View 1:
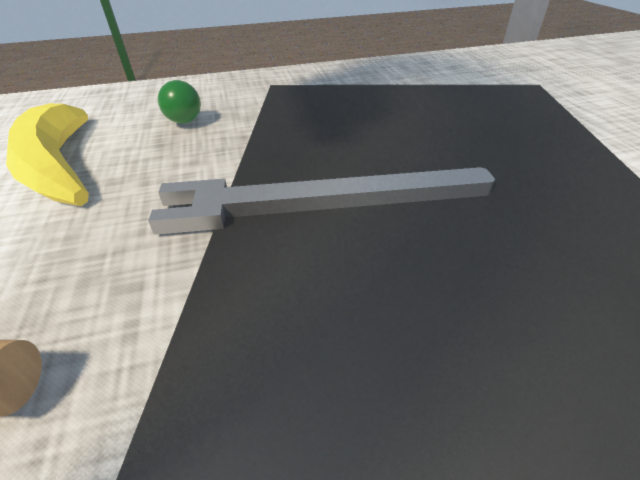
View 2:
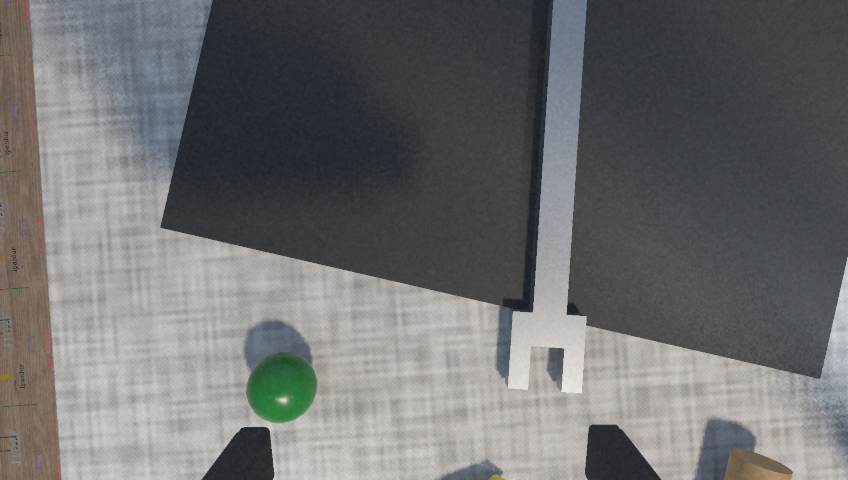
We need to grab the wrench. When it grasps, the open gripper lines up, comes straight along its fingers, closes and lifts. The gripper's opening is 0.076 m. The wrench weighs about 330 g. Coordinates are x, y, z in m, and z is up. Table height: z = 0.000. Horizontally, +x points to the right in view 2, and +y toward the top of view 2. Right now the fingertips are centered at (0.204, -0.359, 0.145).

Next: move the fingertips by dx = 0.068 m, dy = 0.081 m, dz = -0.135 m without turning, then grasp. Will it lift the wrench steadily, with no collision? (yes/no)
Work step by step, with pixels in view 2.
Open fingertips: (485, 185) and (630, 184)
Their height above the table: 0.009 m
Way in: clear.
The fingers overlap it by 0.003 m from their tips.
Width at the pads: 0.017 m
Once gripped, the pads press on it about 10° from head-on.
Weight: about 330 g
Center of mass: (554, 209)
The pads can hold that.
Answer: yes
